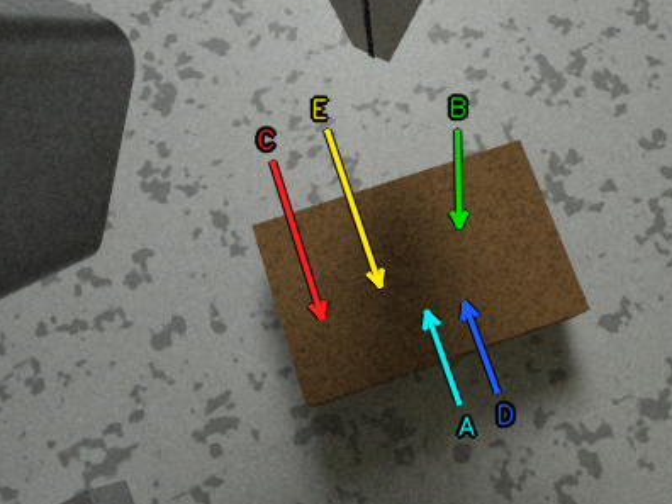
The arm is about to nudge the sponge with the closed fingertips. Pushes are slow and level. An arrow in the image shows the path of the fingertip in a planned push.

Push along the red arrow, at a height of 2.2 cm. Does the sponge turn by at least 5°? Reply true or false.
true
